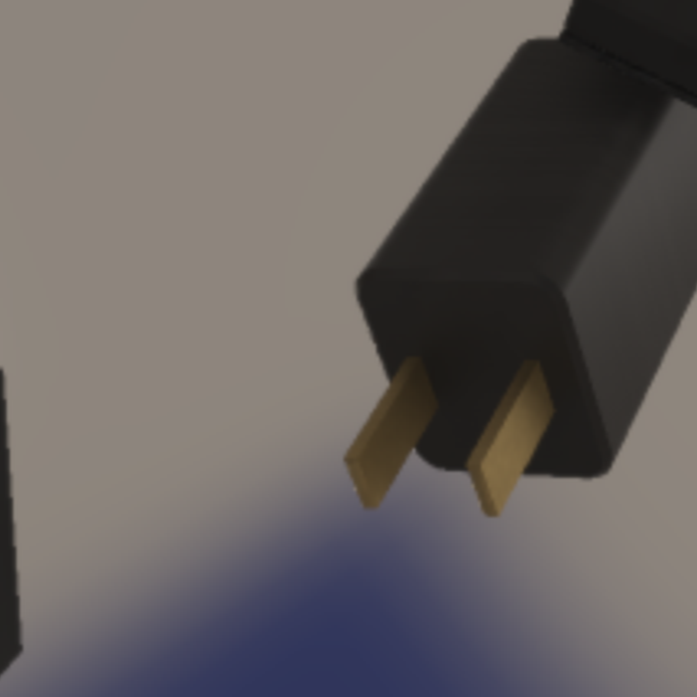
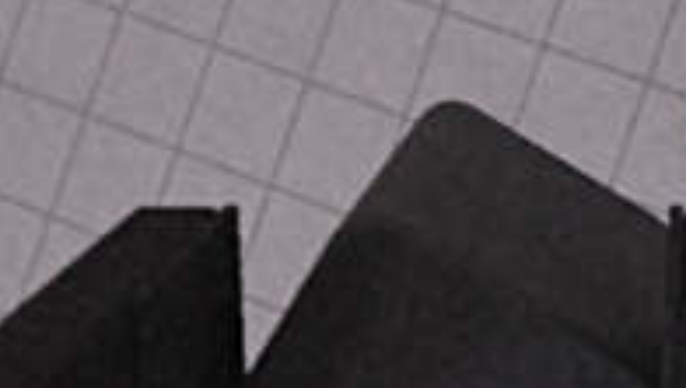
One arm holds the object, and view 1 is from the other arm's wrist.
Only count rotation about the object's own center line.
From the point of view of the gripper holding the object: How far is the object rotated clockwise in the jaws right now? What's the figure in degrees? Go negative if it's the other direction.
+31.9

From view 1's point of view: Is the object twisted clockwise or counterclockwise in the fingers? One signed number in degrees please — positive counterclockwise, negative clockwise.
+31.9

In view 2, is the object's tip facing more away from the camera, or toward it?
Away
